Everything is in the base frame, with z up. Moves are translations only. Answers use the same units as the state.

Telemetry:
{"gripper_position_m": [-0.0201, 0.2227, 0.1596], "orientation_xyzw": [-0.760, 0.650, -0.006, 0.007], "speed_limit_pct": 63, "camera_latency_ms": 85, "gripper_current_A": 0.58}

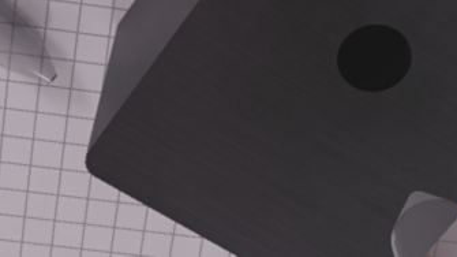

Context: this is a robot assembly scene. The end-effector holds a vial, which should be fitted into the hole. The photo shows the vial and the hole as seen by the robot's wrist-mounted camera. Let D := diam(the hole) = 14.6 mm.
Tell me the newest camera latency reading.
85 ms
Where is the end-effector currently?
[-0.0201, 0.2227, 0.1596]
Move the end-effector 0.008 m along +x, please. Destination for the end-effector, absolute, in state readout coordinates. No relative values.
[-0.0121, 0.2227, 0.1596]
